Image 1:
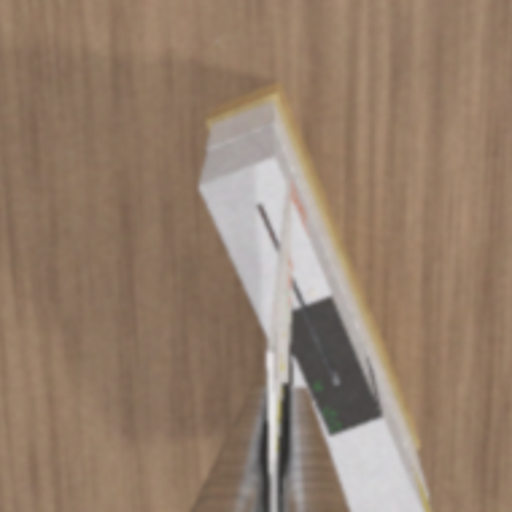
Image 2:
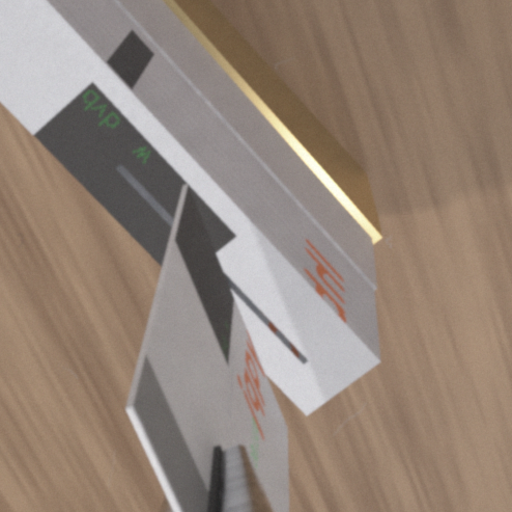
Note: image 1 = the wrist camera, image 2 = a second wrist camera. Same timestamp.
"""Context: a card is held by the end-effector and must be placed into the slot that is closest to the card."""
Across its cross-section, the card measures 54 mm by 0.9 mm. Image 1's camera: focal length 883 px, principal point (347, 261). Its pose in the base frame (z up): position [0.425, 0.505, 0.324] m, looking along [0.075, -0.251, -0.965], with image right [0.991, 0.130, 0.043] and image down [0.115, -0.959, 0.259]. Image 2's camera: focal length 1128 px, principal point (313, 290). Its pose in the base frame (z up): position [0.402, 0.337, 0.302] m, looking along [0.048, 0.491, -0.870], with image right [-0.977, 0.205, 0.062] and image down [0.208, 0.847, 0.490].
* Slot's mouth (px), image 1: (299, 298)
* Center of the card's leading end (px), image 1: (290, 284)
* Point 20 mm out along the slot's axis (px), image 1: (302, 331)
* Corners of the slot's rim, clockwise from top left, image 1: (257, 208), (263, 206), (338, 380), (333, 382)
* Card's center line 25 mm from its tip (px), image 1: (286, 330)
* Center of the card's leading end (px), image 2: (237, 311)
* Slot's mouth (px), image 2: (215, 268)
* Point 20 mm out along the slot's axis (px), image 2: (205, 312)
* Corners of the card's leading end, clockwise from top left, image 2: (186, 191), (190, 190), (285, 421), (281, 423)
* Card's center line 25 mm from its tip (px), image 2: (233, 369)
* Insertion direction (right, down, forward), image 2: [0.01, -0.41, 0.91]
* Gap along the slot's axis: 8 mm
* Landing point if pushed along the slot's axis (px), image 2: (240, 295)
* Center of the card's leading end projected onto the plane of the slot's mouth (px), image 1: (289, 273)
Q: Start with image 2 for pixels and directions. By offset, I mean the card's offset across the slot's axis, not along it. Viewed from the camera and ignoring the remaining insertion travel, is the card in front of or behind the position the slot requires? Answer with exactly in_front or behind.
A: behind
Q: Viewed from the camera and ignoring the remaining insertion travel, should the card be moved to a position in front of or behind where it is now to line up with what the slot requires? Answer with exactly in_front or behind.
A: in_front
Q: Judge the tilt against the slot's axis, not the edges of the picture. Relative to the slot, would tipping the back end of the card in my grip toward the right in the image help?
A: No
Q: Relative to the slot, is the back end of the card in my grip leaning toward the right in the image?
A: Yes
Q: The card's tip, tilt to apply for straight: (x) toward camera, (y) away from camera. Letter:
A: x
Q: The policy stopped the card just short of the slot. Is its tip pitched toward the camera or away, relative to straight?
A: Its tip is pitched away from the camera.
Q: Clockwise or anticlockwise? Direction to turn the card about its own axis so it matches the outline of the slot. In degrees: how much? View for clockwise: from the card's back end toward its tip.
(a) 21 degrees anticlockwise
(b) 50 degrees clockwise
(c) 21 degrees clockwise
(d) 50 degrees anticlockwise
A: a
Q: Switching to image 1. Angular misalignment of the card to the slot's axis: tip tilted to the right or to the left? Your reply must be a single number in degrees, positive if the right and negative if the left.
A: 3
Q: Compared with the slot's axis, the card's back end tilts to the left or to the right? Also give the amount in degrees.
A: 3 degrees left
